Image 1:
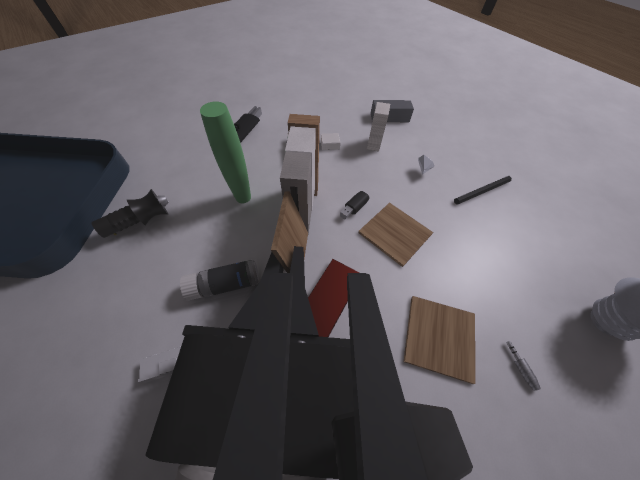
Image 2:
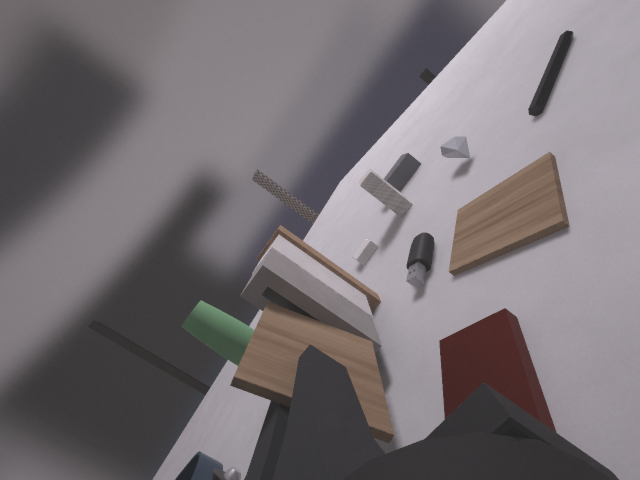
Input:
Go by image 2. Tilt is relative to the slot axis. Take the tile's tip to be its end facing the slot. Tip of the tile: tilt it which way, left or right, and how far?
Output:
2° to the left
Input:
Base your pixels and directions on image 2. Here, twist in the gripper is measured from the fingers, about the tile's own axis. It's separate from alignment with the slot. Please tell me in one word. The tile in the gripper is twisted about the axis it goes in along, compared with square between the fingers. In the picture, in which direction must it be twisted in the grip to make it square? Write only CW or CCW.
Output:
CW
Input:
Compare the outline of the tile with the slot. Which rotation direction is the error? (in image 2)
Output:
Counterclockwise
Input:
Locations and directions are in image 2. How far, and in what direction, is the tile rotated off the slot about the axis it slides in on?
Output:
15 degrees counterclockwise
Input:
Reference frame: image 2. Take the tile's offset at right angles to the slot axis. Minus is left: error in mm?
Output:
3 mm
